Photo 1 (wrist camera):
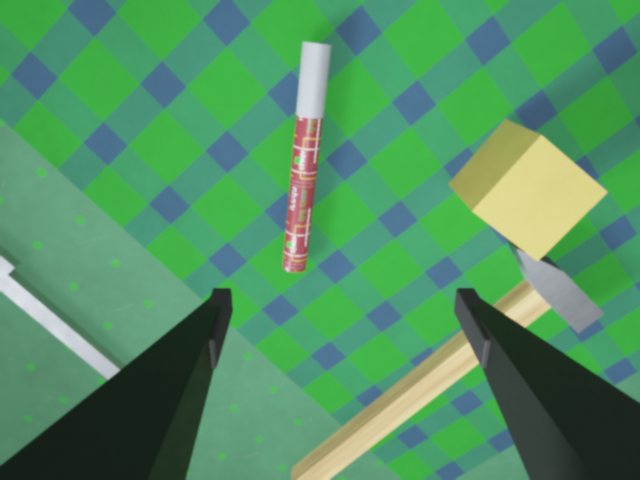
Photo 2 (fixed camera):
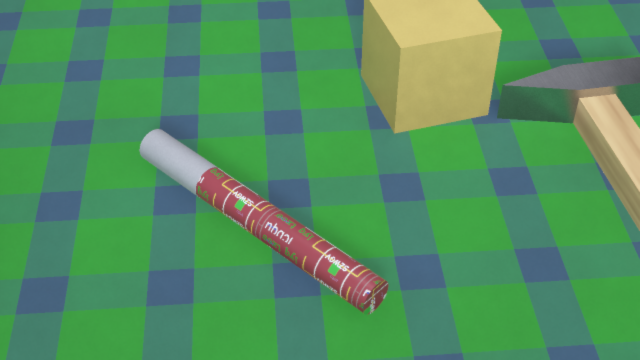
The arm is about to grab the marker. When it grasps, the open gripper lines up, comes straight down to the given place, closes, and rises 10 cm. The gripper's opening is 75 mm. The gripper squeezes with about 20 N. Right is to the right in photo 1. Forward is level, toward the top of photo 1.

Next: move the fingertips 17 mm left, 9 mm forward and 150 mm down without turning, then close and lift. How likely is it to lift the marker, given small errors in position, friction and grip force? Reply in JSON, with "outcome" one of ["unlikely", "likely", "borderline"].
{"outcome": "likely"}

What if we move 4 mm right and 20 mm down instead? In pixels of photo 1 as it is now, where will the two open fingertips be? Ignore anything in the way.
(251, 272) and (450, 272)

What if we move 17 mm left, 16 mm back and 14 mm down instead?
(196, 318) and (394, 317)
